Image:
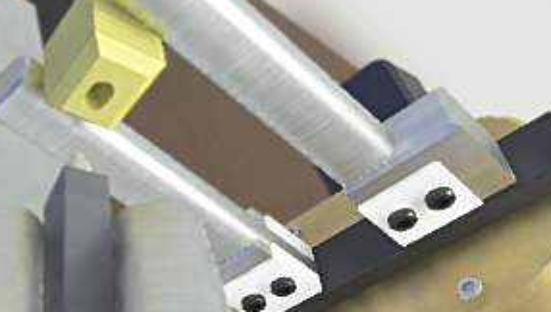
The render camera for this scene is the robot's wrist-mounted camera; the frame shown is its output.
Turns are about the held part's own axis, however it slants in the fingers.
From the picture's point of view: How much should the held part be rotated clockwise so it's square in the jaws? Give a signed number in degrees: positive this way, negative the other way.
-21
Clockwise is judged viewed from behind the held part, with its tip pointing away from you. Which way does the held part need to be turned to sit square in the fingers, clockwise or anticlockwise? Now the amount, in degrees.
21 degrees anticlockwise
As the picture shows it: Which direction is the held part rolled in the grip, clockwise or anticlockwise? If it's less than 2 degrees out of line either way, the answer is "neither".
Clockwise
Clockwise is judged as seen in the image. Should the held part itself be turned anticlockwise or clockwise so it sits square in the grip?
Anticlockwise
